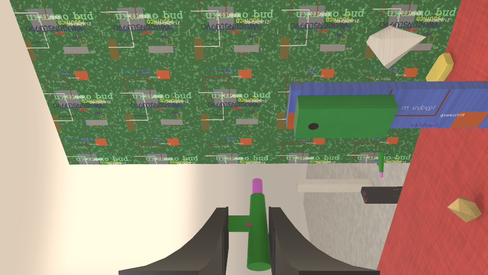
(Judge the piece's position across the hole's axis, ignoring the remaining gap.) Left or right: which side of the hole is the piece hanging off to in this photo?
left

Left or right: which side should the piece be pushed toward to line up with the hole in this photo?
right
